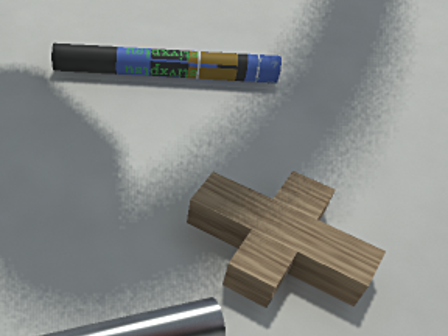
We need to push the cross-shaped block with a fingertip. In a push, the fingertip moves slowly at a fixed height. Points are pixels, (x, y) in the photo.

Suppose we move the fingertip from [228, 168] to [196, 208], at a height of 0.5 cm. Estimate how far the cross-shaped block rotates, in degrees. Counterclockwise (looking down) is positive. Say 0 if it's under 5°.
21
